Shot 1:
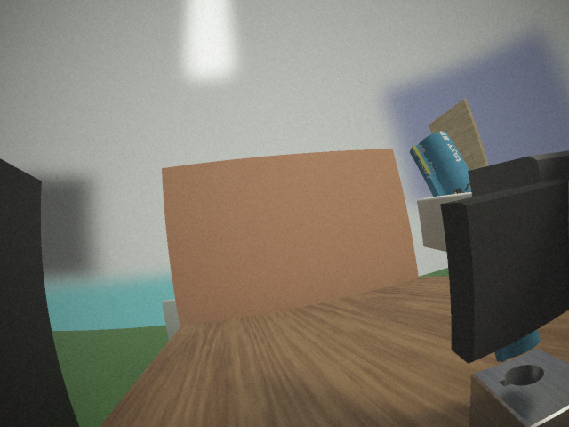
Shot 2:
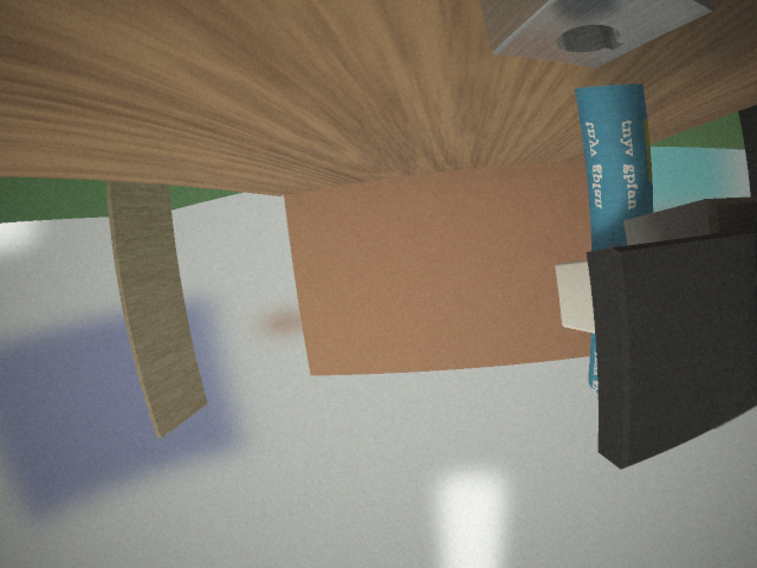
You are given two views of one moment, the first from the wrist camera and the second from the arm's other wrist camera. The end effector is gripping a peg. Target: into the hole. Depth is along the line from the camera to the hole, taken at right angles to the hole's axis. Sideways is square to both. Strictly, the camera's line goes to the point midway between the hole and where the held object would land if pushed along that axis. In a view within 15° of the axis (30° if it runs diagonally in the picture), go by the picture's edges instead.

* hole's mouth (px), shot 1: (524, 374)
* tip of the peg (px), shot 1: (520, 347)
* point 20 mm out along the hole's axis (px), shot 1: (525, 330)
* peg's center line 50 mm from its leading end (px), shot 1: (480, 235)
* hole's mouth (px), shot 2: (588, 39)
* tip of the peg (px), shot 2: (606, 85)
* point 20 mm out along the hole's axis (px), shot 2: (604, 108)
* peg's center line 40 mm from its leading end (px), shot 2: (619, 228)
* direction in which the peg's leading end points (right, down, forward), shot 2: [-0.24, -0.89, -0.40]
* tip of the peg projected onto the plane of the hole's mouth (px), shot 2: (594, 41)
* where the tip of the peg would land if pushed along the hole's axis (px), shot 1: (519, 376)
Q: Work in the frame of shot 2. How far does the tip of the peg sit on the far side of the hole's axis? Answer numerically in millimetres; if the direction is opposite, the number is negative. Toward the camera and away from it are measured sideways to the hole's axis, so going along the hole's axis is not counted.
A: 1.9
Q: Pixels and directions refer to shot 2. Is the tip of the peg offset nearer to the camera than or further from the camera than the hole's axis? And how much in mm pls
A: further, 1.9 mm
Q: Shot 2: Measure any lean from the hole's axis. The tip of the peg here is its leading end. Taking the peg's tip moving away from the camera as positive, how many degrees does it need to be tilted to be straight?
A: 17°
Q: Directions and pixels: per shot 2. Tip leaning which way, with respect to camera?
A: Toward the camera.
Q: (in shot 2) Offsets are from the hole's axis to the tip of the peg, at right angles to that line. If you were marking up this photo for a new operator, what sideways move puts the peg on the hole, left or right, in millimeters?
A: Left, 1.7 mm
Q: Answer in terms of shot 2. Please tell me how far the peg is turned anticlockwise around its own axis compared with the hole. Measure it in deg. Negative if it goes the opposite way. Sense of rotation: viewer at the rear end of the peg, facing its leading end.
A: 8
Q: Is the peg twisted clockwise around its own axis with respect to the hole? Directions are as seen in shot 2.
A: no
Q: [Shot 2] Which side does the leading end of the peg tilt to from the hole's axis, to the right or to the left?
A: right
